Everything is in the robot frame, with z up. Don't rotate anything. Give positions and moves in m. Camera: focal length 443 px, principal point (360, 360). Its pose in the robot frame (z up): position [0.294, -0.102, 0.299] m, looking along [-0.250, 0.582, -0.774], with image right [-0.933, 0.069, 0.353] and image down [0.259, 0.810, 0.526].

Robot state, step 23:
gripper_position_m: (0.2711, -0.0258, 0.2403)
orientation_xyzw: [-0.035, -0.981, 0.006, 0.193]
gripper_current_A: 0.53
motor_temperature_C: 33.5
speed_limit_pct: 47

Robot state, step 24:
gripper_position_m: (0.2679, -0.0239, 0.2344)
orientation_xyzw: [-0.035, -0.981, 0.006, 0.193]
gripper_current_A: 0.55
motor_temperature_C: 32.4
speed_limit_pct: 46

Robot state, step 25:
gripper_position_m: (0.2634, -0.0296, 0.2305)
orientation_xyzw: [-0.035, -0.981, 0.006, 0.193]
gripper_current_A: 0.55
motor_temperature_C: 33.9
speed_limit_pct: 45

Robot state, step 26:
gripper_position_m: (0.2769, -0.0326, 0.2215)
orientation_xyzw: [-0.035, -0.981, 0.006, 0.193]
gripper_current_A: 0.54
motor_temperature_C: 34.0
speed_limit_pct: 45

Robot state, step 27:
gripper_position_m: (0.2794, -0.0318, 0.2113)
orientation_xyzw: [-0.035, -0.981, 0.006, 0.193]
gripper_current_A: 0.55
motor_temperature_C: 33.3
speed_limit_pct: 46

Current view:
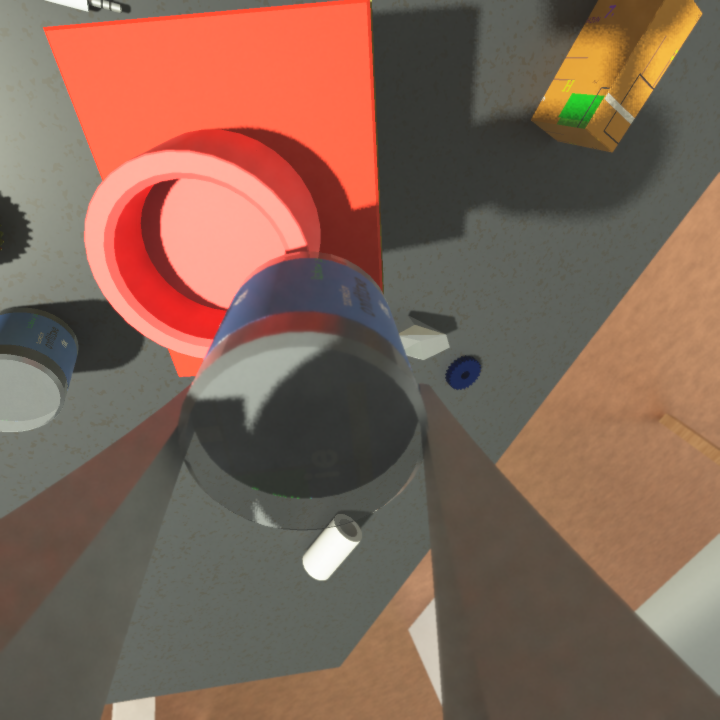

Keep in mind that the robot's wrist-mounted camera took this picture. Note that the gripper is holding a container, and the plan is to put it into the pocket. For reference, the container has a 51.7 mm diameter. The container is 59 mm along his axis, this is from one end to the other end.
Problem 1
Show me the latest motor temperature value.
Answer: 33.3 C
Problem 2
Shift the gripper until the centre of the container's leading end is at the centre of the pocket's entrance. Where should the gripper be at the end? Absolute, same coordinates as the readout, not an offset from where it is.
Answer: (0.3072, -0.0523, 0.1958)
